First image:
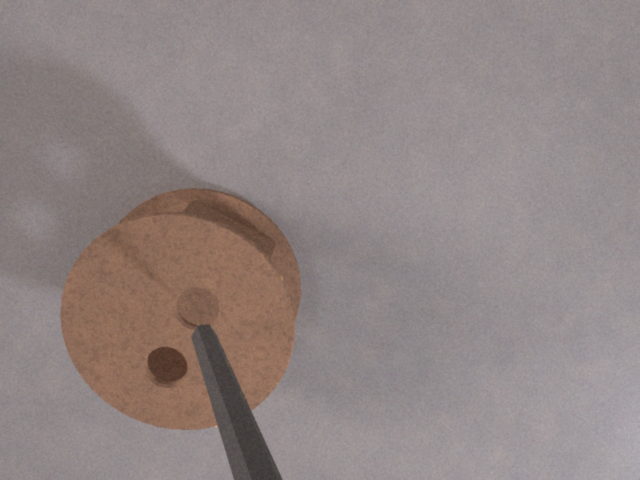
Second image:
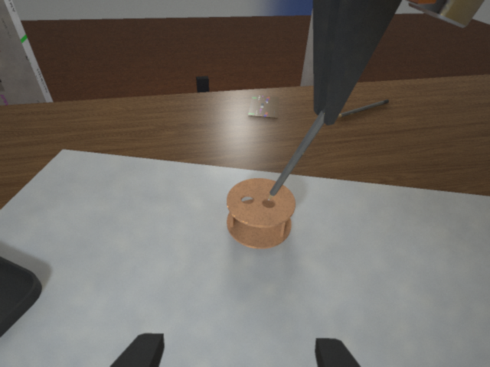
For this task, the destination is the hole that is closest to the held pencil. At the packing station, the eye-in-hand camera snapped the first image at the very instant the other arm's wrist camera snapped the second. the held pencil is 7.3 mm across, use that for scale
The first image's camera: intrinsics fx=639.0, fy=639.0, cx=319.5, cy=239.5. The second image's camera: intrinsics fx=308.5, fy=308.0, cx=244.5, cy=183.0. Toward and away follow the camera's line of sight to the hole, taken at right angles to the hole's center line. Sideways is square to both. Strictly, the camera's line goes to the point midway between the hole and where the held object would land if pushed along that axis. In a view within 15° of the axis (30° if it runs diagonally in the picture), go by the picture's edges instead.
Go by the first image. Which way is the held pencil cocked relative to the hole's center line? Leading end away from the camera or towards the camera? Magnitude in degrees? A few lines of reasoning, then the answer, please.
Leading end at [199, 323]
50 mm back along its center line: [218, 374]
If it were straight, that would be at [155, 411]
The difference has a component of 53.4 px towards the camera
At about 3.73 px/mm, that's 53.4 / 3.73 = 14.3 mm
Its back end leans asin(14.3 / 50) = 17° that way, so its leading end points away from the camera
Answer: 17° away
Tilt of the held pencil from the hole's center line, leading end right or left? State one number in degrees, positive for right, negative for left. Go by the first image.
-10
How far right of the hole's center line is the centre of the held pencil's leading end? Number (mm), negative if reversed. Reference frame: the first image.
2.8
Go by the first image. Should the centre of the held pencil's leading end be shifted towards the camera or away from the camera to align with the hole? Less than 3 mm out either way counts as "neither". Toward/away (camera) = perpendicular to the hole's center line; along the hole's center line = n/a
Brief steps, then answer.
The first image: leading end at [199, 323], hole at [197, 308]
The second image: leading end at [268, 200], hole at [269, 203]
Let g be the gap along the axis, d the offset away from the first image's camera, and s the offset to the right in the first image
s ≈ 2.8 mm
In the first image it looks 3.9 mm out along the axis: 0.44 g + 0.9 d - 0.01 s = 3.9
In the second image it looks 3.0 mm out along the axis: 0.72 g + 0.05 d - 0.69 s = 3.0
Solving: g = 6.8 mm, d = 1.1 mm
Answer: neither
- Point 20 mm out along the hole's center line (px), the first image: [182, 335]
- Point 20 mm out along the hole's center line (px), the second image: [270, 189]
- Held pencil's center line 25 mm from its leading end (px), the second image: [276, 187]
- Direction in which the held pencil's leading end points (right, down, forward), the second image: [-0.27, 0.55, 0.79]
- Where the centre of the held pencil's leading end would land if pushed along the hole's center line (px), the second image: [267, 204]
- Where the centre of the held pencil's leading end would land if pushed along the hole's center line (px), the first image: [203, 315]
